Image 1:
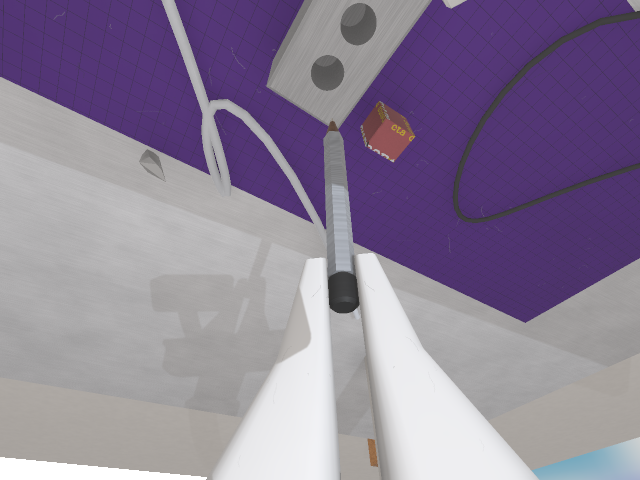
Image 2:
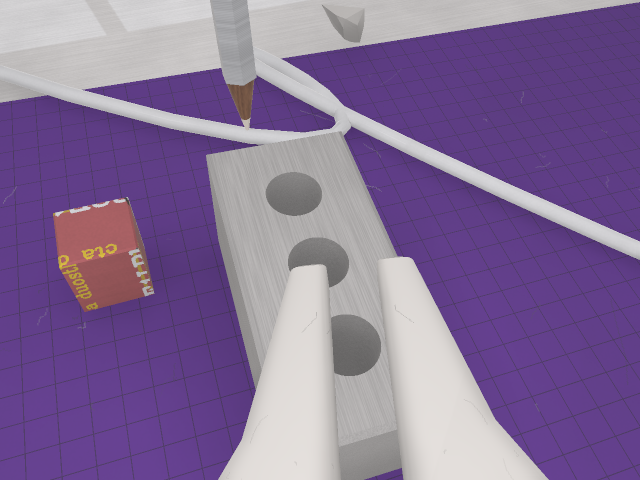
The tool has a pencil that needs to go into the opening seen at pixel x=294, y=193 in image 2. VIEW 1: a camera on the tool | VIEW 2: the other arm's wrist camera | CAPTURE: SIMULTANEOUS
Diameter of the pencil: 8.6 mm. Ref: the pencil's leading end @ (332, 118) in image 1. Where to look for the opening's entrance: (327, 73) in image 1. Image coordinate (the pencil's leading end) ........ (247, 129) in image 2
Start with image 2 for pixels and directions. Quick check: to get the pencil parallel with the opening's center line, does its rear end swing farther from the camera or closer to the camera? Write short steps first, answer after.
If it were straight, the pencil would be seen about 46° from end-on
It's seen about 51° from end-on
Its rear end leans 51 - 46 = 5° farther from the camera, so its leading end points closer to the camera
Answer: Closer

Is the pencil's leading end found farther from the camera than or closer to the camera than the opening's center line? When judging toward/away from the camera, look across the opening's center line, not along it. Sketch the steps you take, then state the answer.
Image 2: leading end at (247, 129), opening at (294, 193)
Image 1: leading end at (332, 118), opening at (327, 73)
Let g be the gap along the axis, d the offset away from image 2's camera, and s the offset to the right in image 2
s ≈ -12.4 mm
In image 2 it looks 16.4 mm out along the axis: 0.64 g + 0.77 d + 0.05 s = 16.4
In image 1 it looks -0.8 mm across the axis (right is positive): -0.83 d - 0.55 s = -0.8
Solving: g = 15.5 mm, d = 9.2 mm
Answer: Farther

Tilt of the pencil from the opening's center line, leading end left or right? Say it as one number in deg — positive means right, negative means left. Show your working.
Leading end at (247, 129)
30 mm back along its center line: (231, 24)
If it were straight, that would be at (241, 31)
The difference has a component of 9.8 px left
At about 4.5 px/mm, that's 9.8 / 4.5 = 2.2 mm
Its rear end leans asin(2.2 / 30) = 4° that way, so its leading end points right
Answer: 4
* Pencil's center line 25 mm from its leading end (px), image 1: (334, 150)
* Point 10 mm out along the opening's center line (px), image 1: (328, 80)
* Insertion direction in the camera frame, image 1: [-0.03, -0.68, 0.73]
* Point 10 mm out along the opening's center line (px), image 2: (294, 169)
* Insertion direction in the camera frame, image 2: [-0.06, 0.58, 0.81]
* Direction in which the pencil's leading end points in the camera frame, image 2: [0.02, 0.65, 0.76]
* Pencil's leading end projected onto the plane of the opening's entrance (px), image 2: (249, 168)
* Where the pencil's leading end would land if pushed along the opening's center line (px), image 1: (330, 106)

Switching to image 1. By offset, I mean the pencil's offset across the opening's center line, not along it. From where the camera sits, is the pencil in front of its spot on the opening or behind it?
behind

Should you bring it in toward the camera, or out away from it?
In toward the camera
